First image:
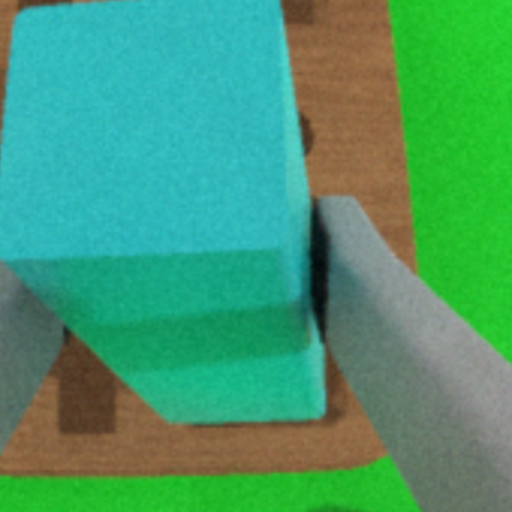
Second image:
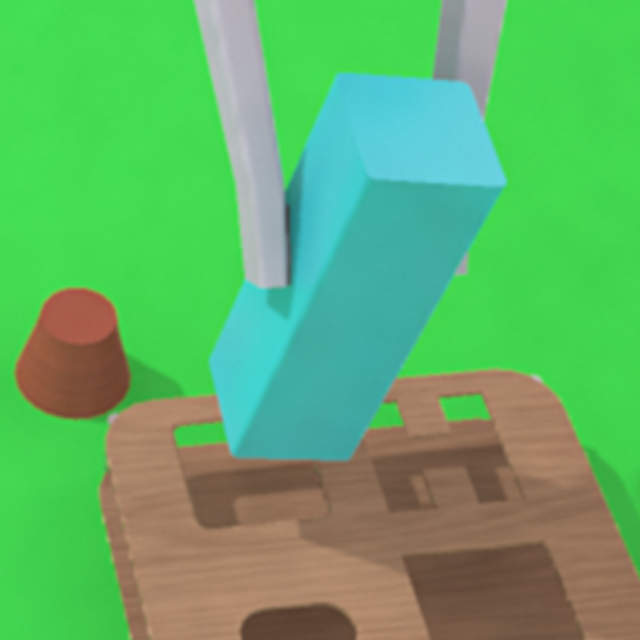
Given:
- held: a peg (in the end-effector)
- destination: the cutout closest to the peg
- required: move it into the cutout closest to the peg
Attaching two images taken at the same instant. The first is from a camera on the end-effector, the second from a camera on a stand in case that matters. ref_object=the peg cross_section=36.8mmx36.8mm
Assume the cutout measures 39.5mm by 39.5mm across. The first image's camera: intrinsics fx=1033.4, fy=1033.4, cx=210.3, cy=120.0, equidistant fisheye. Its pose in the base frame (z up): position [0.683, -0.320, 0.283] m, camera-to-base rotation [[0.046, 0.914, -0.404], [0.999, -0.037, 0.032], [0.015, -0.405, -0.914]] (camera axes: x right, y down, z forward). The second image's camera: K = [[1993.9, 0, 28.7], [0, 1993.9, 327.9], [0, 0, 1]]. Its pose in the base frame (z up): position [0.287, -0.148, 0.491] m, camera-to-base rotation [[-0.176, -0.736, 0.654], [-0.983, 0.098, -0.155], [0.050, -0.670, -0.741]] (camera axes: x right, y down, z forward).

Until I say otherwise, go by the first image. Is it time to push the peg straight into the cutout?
Not yet. Swing the peg's rear end 9 degrees to the right and 3 degrees toward the bottom of the picture, pivoting on its tip. Move the peg 6.2 mm to the right and 3.4 mm toward the top of the picture. Then slide it straight in.
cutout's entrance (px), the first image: (262, 348)
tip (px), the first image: (242, 343)
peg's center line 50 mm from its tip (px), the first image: (211, 276)
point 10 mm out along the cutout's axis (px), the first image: (265, 340)
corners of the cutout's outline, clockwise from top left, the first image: (182, 275), (335, 270), (344, 422), (185, 428)
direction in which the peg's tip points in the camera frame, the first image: [0.14, 0.45, 0.88]
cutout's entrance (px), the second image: (250, 468)
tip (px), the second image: (279, 407)
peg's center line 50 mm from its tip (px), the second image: (335, 297)
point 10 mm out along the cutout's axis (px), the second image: (255, 447)
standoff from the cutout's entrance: 23.7 mm
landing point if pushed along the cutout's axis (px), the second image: (268, 458)
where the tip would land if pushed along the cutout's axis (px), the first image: (238, 361)

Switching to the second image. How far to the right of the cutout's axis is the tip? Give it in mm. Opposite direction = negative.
4.5

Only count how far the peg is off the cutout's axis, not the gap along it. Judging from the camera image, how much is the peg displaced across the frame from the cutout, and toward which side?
4.5 mm toward the right
